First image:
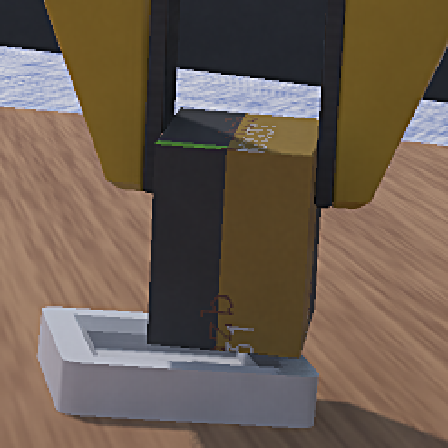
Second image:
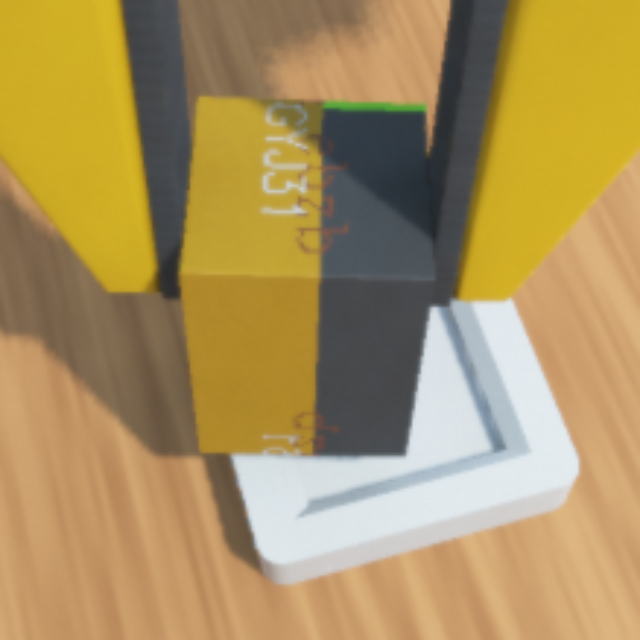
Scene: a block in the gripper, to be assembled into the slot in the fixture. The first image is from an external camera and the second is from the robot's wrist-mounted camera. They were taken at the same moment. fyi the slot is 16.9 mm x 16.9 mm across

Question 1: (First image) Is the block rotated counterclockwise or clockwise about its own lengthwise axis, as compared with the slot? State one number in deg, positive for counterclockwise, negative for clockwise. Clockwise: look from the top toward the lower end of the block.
-16.9
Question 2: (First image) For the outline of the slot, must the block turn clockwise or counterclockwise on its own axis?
Counterclockwise
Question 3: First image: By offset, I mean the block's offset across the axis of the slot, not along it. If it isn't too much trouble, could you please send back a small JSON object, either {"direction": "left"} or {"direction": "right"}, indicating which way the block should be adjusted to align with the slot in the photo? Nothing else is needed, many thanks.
{"direction": "left"}
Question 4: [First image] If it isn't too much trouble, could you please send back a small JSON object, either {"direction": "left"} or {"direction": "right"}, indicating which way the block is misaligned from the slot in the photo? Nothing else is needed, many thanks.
{"direction": "right"}
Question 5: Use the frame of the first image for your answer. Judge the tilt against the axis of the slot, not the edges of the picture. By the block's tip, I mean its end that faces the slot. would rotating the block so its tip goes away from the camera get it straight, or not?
no
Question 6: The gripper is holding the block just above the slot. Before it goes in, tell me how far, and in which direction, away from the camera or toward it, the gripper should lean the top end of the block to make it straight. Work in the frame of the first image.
7.4 degrees, away from the camera
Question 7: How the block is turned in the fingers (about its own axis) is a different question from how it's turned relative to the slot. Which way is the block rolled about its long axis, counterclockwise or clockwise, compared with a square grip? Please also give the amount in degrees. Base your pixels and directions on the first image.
0.0 deg
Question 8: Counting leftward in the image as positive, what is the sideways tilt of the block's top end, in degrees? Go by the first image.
2.9°
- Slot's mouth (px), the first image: x=175, y=340
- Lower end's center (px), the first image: x=233, y=326
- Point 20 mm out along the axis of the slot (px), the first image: x=194, y=153
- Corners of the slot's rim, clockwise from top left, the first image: x=87, y=317, x=239, y=327, x=267, y=363, x=105, y=353
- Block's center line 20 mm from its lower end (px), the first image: x=243, y=143
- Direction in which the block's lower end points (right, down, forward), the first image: [-0.06, 0.96, 0.27]
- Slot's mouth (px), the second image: x=377, y=379
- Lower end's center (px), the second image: x=305, y=372
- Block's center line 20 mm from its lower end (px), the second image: x=309, y=196
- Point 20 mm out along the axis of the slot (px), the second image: x=387, y=241
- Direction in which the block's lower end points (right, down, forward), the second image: [-0.04, 0.54, 0.84]
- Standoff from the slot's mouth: 2.1 mm
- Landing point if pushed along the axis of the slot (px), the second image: x=306, y=384
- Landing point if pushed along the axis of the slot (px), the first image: x=230, y=346
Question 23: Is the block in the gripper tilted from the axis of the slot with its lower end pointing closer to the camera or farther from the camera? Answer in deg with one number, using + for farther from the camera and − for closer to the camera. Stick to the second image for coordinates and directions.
-7.7
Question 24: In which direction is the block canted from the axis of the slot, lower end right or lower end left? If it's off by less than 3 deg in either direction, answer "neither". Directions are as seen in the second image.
neither
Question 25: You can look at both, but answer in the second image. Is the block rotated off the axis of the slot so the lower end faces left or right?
Left
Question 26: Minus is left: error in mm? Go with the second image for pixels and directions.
-5.9 mm
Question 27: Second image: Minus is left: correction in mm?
5.9 mm
